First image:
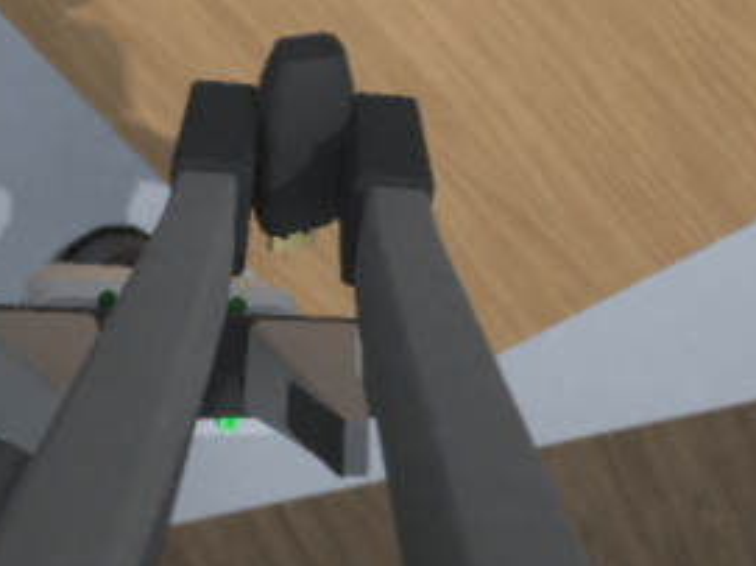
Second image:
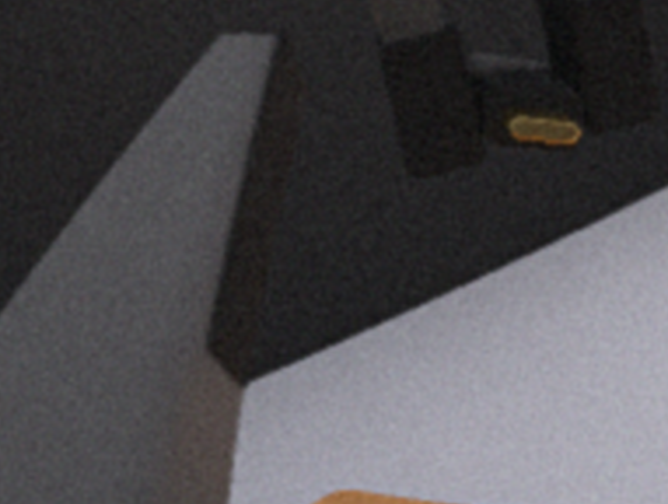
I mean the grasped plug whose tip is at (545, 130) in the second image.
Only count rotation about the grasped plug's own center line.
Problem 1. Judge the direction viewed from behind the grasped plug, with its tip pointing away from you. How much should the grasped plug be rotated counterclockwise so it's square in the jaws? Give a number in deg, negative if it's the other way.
-20.7
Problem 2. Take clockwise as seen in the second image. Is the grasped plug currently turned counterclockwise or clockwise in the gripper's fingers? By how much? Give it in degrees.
clockwise, 20.7°
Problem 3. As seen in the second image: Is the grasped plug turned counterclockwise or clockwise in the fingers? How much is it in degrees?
clockwise, 20.7°
